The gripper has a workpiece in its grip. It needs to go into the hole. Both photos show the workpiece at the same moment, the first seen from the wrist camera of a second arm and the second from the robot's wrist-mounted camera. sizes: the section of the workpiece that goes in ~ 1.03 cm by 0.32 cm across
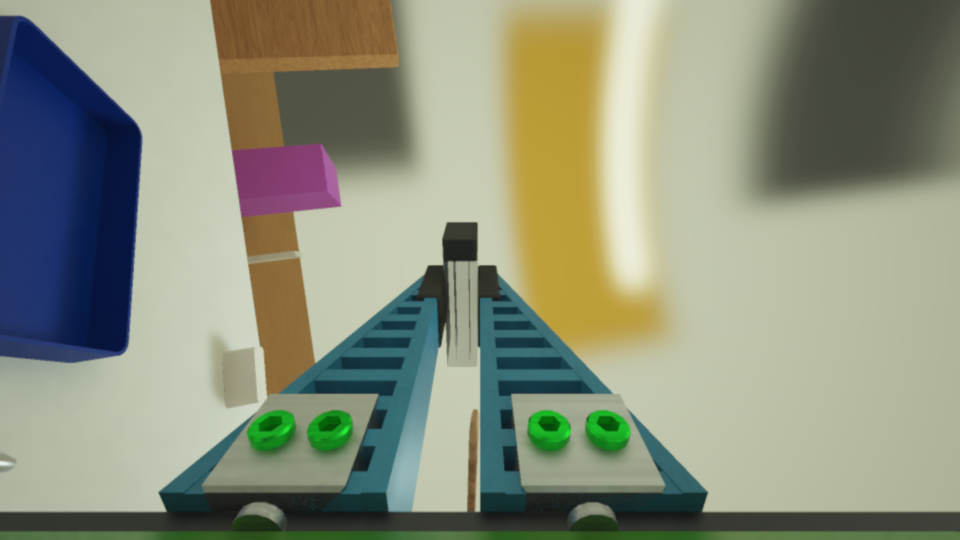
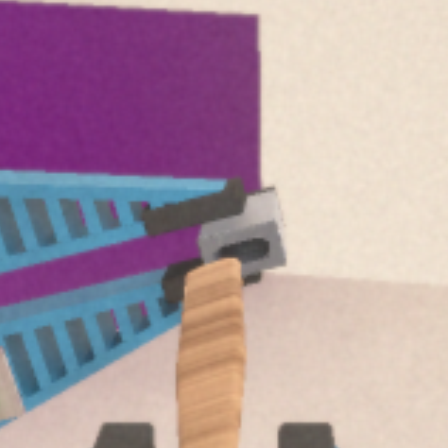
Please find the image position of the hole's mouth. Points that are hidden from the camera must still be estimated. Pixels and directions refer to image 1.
[463, 351]

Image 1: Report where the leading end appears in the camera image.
[474, 415]

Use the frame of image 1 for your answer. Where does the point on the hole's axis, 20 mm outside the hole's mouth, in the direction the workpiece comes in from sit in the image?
[464, 398]

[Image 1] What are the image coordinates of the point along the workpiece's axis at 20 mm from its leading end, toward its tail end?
[473, 455]

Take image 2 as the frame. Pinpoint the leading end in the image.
[213, 267]

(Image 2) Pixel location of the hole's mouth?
[242, 252]

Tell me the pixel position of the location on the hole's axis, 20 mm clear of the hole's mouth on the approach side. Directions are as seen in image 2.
[239, 276]

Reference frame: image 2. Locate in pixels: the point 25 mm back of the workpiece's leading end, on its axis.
[212, 306]

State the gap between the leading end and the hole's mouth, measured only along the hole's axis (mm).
23.9

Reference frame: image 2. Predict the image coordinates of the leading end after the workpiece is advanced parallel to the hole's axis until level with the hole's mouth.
[218, 240]

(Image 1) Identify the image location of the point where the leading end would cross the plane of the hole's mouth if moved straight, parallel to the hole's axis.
[474, 359]

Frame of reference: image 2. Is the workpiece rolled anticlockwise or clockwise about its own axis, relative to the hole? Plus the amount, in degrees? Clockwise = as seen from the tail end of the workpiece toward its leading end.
4° anticlockwise

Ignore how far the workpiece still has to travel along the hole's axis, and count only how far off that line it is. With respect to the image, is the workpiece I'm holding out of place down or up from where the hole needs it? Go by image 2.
up

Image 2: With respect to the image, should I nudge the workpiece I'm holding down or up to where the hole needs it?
down

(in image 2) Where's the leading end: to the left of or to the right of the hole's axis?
left

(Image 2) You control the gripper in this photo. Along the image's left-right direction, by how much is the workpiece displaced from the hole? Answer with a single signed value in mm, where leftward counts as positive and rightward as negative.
+4.8 mm

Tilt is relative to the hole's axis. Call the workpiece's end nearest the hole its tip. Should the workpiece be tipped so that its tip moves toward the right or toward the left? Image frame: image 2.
Its tip should move toward the right.

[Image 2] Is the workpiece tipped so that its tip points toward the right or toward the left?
Its tip points toward the left.

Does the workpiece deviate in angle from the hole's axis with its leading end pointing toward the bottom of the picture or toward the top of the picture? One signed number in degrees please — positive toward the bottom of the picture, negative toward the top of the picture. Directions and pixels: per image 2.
-1

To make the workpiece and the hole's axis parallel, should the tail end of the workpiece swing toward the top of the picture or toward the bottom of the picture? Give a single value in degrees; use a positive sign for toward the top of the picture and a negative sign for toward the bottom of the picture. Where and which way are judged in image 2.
1
